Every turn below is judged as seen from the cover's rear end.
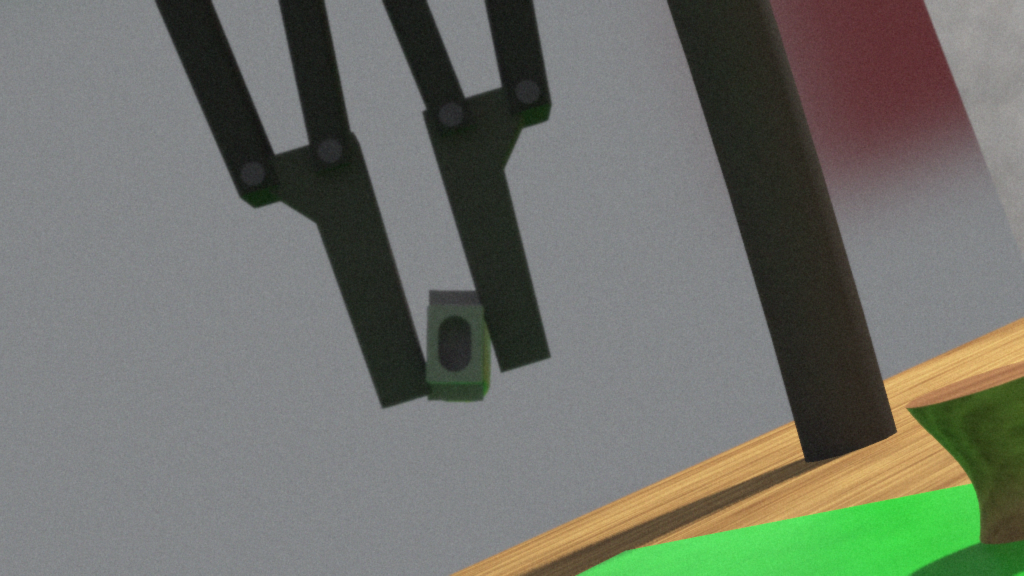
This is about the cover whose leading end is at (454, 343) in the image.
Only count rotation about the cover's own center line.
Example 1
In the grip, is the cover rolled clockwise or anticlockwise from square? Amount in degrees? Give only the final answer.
Anticlockwise, 18°
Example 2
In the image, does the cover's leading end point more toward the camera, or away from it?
Toward
